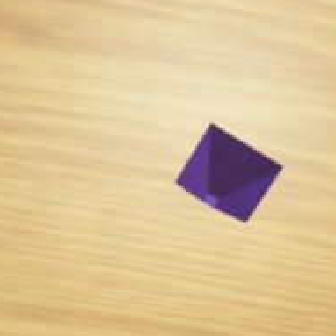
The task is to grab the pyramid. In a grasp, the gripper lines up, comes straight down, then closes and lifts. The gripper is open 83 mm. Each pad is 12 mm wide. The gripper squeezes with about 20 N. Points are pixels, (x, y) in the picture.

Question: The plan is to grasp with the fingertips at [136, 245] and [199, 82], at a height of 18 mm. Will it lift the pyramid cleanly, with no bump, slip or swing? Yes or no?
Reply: No
